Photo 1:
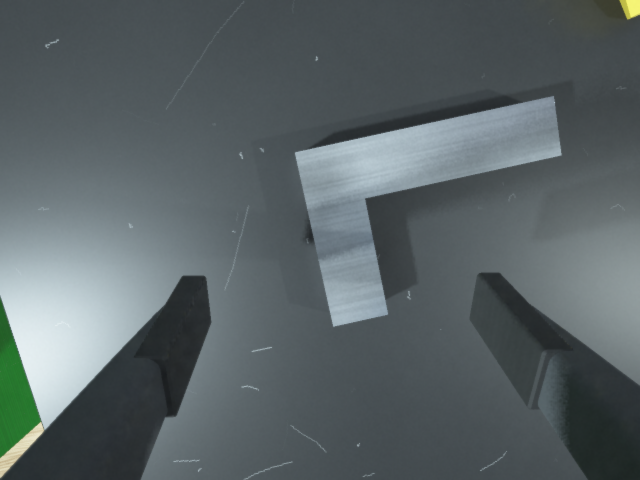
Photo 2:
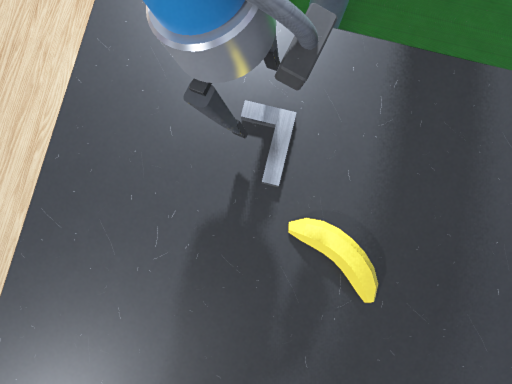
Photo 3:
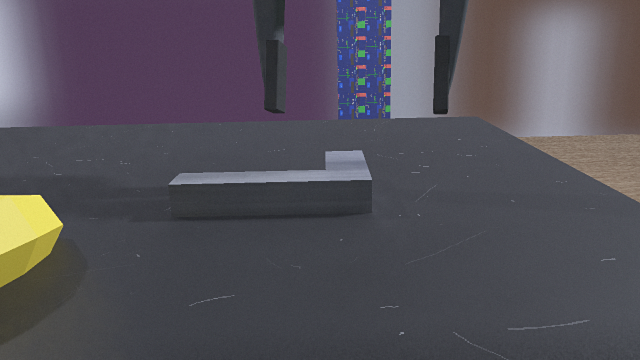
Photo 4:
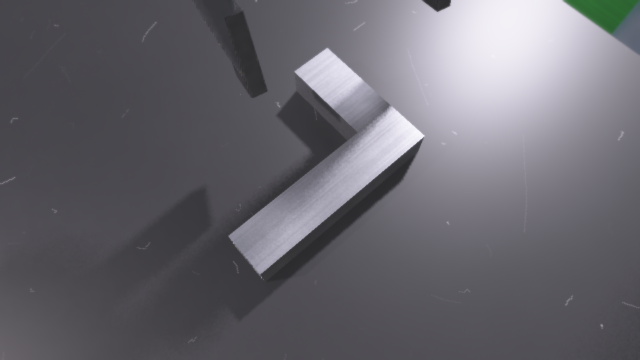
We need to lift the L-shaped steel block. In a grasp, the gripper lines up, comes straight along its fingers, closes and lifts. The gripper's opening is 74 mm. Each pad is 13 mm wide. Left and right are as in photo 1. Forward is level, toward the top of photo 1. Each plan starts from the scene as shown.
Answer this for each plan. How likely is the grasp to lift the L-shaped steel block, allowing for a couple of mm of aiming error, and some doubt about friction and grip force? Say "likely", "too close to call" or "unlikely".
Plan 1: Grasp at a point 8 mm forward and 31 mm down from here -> likely
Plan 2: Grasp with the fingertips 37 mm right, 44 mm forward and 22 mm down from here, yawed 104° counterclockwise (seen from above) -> too close to call
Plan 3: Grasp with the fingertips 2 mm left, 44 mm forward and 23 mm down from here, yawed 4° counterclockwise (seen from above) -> unlikely
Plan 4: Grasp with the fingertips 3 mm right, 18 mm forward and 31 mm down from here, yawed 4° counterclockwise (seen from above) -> likely
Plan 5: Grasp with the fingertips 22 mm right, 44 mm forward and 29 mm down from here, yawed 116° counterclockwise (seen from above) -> likely
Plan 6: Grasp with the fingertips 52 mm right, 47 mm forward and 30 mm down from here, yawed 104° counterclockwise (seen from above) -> likely
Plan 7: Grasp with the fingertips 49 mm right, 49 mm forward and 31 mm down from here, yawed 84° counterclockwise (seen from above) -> likely
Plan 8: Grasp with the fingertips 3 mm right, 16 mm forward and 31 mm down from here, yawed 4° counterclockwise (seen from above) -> likely
